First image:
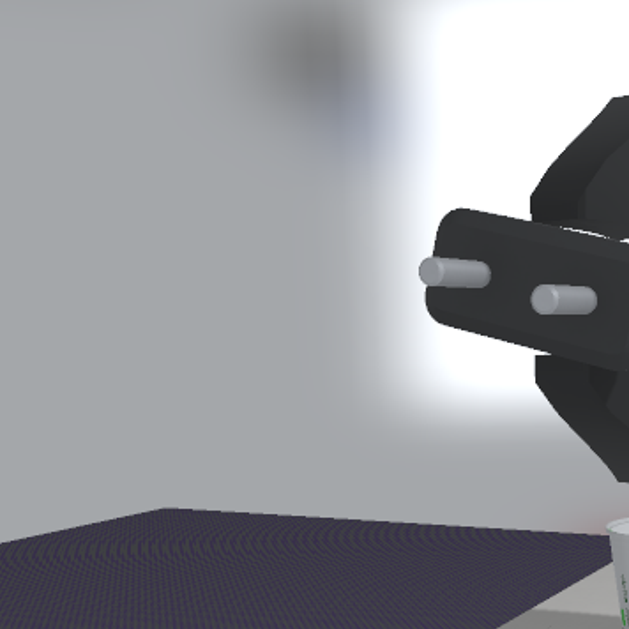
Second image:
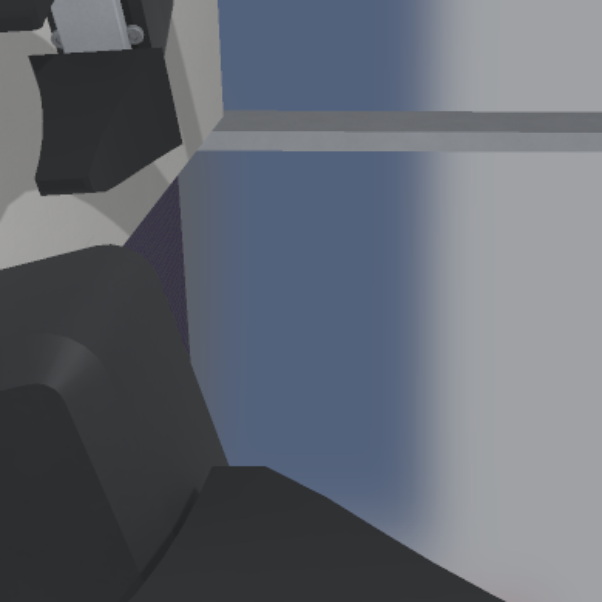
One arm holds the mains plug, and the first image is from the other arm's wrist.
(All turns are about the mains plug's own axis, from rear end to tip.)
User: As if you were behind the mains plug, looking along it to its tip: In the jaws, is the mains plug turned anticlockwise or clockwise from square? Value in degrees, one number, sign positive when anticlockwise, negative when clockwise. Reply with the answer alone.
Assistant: +15
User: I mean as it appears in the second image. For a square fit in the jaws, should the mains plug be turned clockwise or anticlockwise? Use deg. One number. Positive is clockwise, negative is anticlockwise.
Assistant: +15
